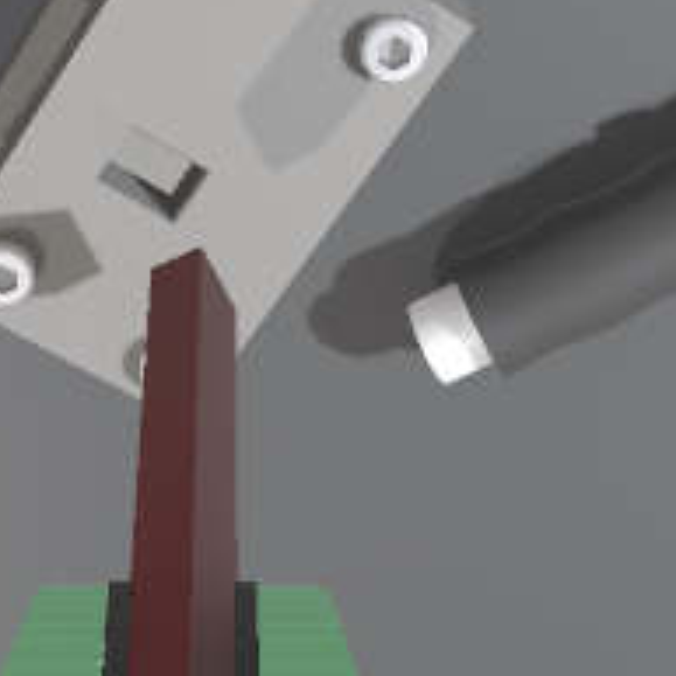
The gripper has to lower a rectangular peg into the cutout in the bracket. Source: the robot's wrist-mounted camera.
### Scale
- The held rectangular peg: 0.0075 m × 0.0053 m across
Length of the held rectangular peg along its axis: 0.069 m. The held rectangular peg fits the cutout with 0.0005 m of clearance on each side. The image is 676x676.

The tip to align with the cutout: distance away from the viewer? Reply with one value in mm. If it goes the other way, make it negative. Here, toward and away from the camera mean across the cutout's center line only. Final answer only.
-6.7
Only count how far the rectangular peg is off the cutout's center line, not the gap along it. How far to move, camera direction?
6.7 mm toward the camera.
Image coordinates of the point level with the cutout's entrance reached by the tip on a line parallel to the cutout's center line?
[191, 237]
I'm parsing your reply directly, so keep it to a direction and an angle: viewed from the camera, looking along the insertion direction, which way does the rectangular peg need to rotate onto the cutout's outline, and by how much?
counterclockwise 31°
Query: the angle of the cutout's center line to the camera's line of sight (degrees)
25
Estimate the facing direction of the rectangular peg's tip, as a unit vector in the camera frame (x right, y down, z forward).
[0.00, -0.58, 0.82]
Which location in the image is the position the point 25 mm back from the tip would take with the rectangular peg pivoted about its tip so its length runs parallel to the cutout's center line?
[201, 425]
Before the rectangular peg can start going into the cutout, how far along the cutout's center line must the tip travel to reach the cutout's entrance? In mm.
10.9 mm
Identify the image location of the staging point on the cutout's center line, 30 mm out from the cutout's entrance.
[154, 324]
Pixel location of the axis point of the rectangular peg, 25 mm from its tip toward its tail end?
[189, 425]
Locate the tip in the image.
[194, 289]
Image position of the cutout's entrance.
[151, 176]
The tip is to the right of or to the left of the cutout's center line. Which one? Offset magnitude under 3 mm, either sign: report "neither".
Right
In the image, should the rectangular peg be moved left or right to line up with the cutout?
Left
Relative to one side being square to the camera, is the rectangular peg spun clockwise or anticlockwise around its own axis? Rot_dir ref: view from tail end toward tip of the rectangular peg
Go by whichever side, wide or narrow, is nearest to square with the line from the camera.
Anticlockwise
